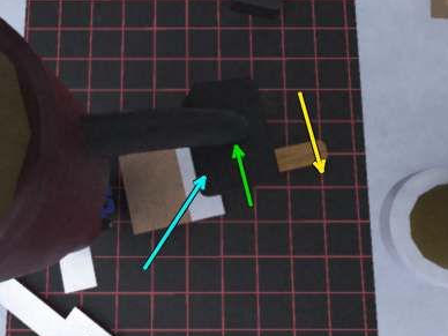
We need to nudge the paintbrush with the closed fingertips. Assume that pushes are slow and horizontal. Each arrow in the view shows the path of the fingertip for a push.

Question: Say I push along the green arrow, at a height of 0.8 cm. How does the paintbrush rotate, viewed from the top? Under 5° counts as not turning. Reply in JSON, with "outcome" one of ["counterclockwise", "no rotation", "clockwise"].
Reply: {"outcome": "counterclockwise"}

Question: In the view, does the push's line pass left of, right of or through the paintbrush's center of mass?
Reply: Right of it

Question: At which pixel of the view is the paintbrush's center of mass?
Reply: [203, 178]

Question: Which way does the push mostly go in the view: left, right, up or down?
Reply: up

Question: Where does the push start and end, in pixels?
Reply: From [250, 204] to [236, 146]
